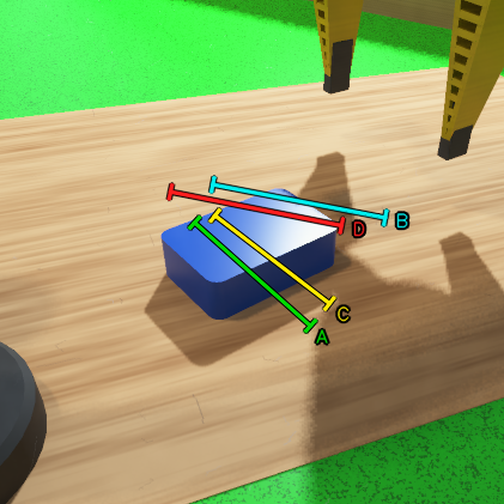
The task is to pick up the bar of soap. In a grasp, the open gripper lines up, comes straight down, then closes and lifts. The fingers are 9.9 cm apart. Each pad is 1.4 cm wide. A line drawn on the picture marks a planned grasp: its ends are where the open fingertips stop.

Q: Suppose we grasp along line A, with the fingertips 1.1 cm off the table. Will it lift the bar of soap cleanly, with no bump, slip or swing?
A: Yes
